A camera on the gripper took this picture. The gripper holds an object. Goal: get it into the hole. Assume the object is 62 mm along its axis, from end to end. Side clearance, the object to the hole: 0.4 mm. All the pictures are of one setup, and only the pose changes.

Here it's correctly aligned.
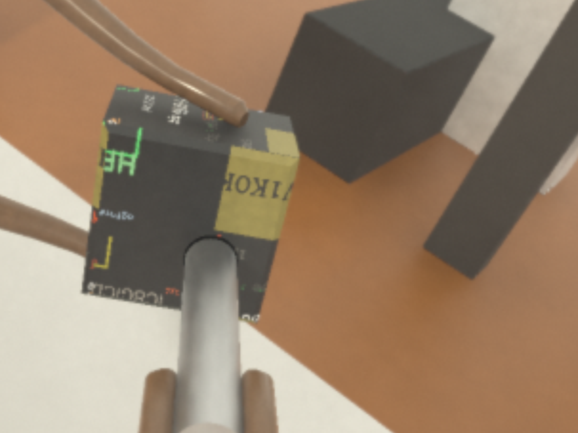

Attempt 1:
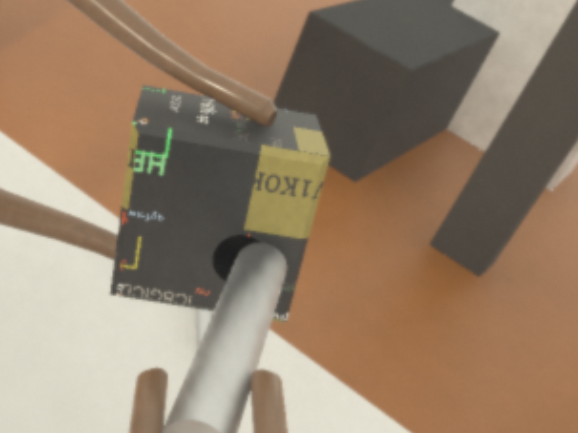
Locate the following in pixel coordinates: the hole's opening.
(239, 260)
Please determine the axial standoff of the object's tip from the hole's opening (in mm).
1.7 mm

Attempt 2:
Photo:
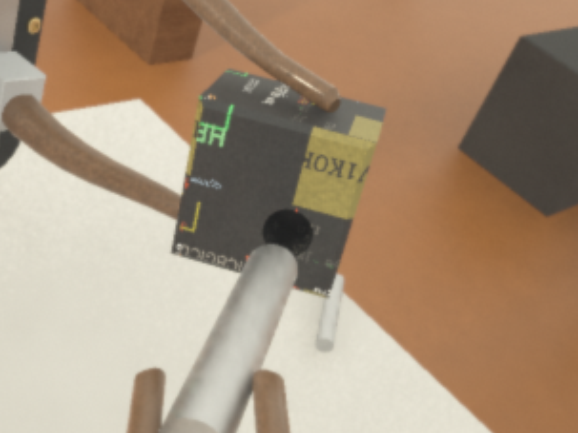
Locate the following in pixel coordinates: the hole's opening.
(287, 233)
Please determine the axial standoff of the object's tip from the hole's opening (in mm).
18.8 mm

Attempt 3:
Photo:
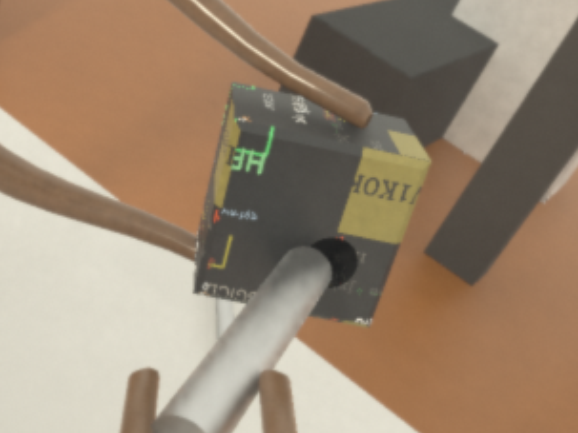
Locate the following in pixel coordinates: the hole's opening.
(330, 263)
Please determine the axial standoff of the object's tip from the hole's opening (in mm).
2.1 mm

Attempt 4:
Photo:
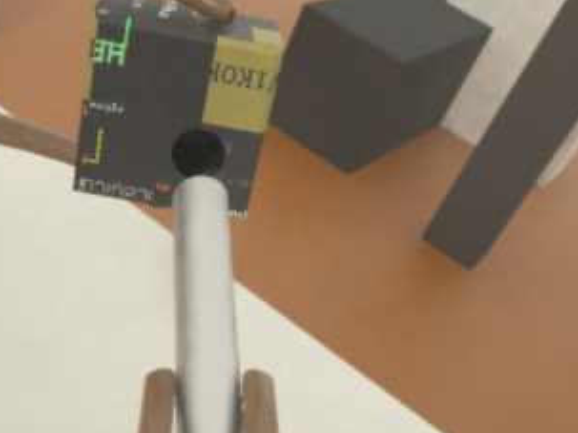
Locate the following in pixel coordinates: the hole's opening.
(198, 154)
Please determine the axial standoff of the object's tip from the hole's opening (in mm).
19.4 mm

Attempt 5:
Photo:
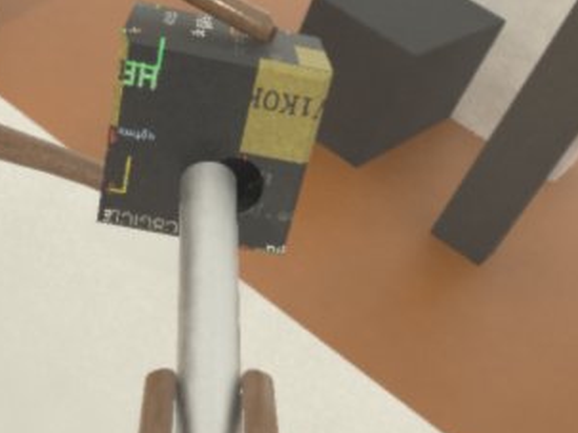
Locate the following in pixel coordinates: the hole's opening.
(234, 185)
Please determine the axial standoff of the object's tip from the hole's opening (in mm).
3.6 mm

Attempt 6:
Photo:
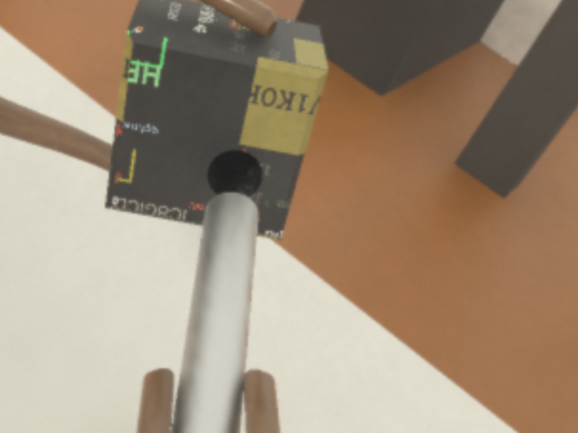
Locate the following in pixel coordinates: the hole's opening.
(234, 175)
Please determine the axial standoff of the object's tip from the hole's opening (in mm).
11.0 mm

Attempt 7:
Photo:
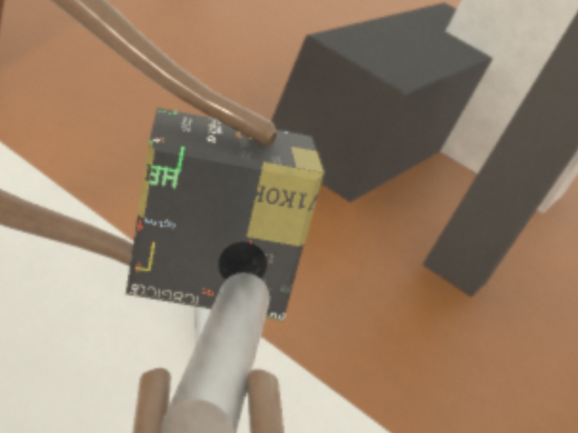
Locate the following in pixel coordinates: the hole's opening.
(242, 264)
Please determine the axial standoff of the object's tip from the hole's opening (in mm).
20.4 mm
